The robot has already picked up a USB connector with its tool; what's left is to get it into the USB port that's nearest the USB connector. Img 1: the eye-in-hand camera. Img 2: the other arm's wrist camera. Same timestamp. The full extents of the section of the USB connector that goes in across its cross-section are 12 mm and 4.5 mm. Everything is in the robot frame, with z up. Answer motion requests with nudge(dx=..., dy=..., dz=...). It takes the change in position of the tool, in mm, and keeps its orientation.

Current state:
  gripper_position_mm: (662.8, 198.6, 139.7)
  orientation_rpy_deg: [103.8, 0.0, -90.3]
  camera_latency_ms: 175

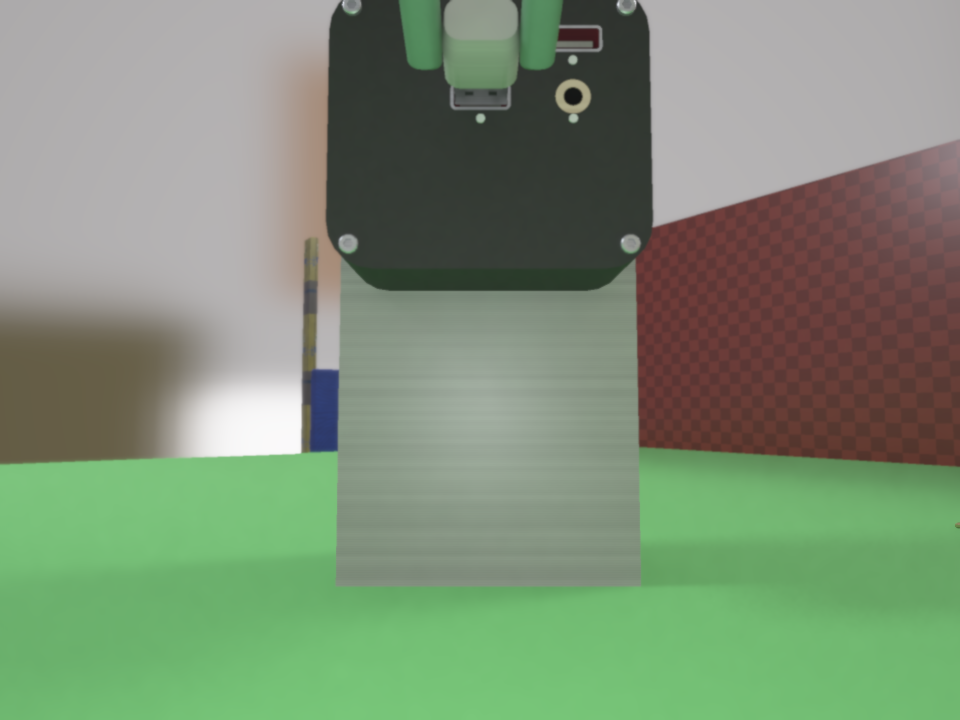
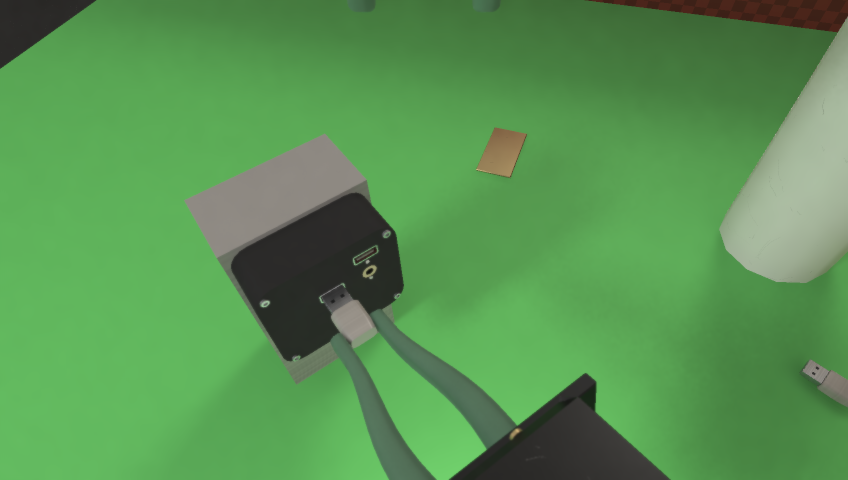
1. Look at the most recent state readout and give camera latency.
175 ms
